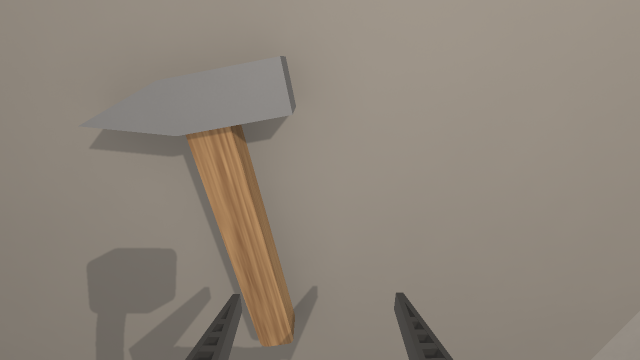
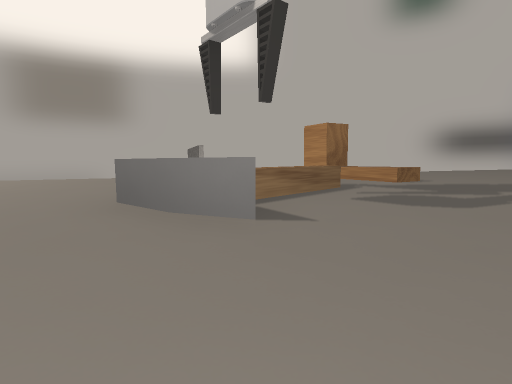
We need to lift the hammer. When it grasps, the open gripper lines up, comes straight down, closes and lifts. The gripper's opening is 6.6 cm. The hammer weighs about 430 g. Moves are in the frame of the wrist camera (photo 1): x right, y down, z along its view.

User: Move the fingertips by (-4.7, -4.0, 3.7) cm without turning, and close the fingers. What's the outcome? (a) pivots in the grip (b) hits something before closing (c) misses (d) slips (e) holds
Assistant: a

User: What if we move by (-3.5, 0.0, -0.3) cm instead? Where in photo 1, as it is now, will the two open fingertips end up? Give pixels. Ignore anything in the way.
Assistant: (156, 305) and (313, 303)
